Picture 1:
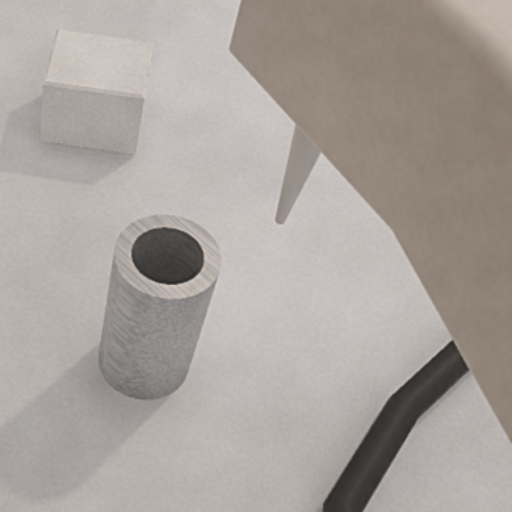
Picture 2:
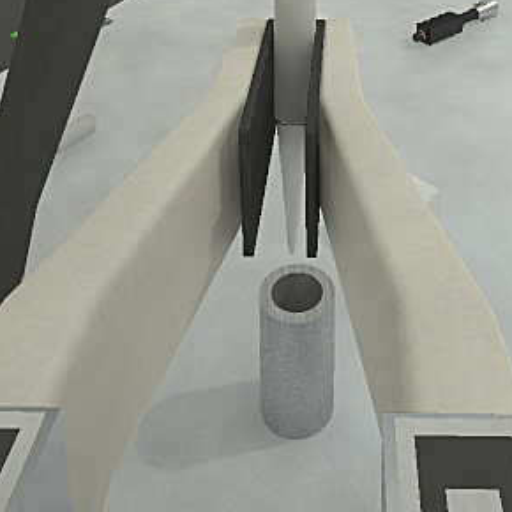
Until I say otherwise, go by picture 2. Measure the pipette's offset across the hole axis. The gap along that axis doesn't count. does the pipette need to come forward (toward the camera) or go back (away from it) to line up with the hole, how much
back, 18.8 mm

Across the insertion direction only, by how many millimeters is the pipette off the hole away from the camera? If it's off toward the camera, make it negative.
-18.8 mm

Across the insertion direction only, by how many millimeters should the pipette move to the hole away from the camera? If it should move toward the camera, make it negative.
+18.8 mm

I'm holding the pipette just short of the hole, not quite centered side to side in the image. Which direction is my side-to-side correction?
Rightward.

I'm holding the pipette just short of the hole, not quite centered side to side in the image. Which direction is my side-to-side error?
Leftward.

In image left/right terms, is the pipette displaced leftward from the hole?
Yes
